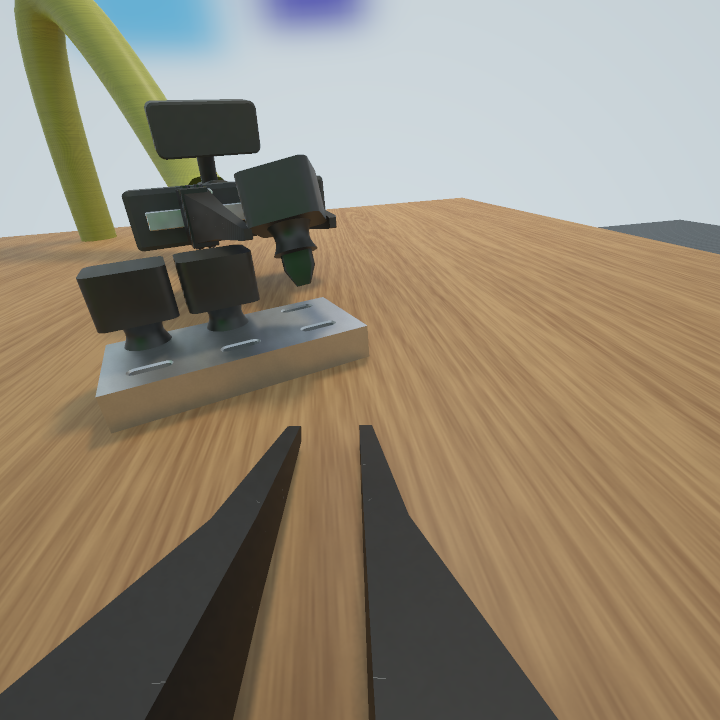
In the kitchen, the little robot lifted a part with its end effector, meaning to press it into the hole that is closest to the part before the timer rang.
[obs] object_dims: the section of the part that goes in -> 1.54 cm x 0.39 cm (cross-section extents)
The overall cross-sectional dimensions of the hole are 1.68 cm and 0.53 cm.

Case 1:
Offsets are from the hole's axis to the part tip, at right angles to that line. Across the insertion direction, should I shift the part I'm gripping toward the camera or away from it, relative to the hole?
I should shift it toward the camera.

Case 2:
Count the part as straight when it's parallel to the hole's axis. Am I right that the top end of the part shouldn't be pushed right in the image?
No

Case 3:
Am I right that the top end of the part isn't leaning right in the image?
Yes

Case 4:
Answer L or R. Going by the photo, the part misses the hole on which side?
L

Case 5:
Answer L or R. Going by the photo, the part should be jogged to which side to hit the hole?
R

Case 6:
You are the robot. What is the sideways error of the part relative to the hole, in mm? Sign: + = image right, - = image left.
-4.3 mm

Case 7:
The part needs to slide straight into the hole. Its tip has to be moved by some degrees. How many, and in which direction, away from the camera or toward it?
20.6 degrees, away from the camera.
